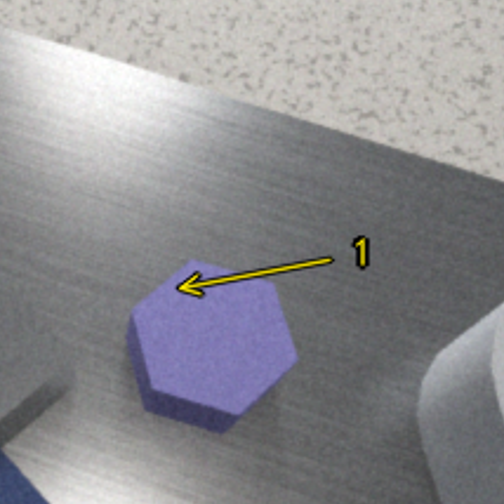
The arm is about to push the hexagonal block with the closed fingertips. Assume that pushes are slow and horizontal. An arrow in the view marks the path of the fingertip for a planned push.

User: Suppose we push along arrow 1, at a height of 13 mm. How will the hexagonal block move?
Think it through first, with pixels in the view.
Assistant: The push goes from (330, 259) to (180, 288).
In the view, it goes mostly left.
The center of mass is at (207, 348).
The push's line passes above the center of mass.
Pushing left, above the center of mass, turns it counterclockwise.
Answer: It slides, and turns counterclockwise by about 35° (seen from above).
